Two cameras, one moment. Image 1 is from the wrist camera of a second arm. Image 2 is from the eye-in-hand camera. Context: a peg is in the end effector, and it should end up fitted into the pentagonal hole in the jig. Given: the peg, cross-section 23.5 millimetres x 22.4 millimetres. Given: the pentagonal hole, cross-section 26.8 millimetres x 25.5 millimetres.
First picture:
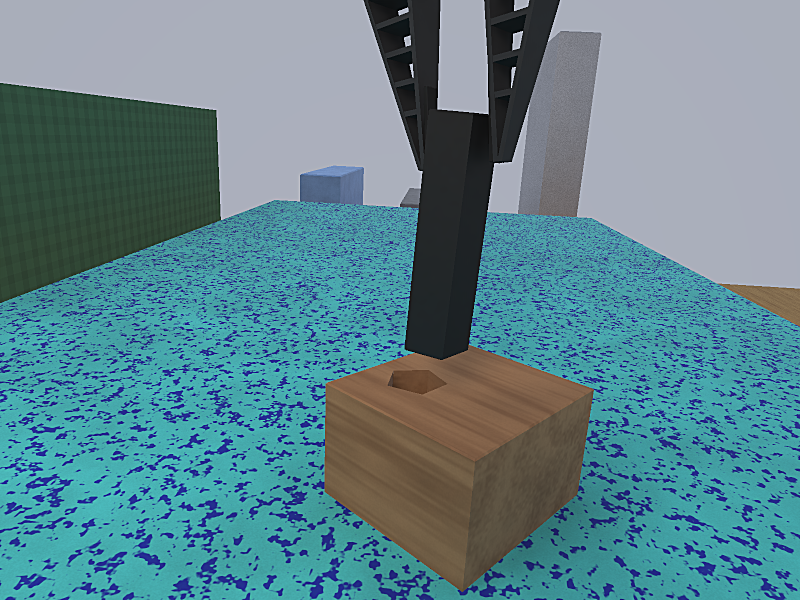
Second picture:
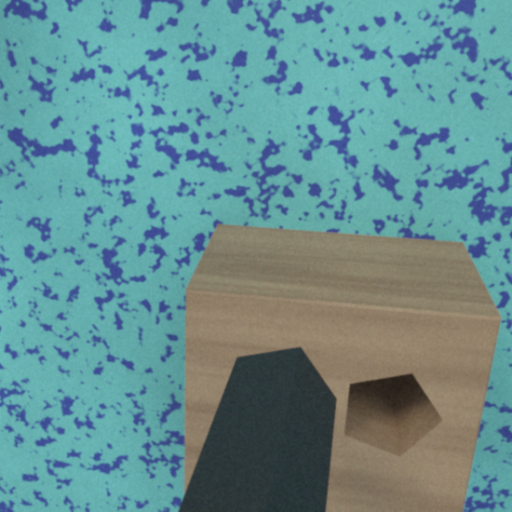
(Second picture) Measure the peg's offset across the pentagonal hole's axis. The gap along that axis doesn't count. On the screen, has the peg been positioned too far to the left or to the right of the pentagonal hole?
It has been positioned too far to the left.
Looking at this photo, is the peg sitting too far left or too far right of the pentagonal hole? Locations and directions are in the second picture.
It's sitting too far left.
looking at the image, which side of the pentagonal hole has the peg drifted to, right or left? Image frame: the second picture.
left
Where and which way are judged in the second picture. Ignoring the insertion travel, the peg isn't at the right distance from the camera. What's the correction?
Move it farther from the camera.
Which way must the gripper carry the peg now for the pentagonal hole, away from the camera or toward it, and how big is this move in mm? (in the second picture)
Away from the camera, 26.6 mm.
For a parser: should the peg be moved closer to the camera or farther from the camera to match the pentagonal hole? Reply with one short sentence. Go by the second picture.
It should be moved farther from the camera.
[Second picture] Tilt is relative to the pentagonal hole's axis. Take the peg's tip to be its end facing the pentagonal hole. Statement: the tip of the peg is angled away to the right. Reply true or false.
true
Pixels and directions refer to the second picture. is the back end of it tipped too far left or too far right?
left
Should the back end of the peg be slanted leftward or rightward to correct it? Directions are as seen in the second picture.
It should be slanted rightward.
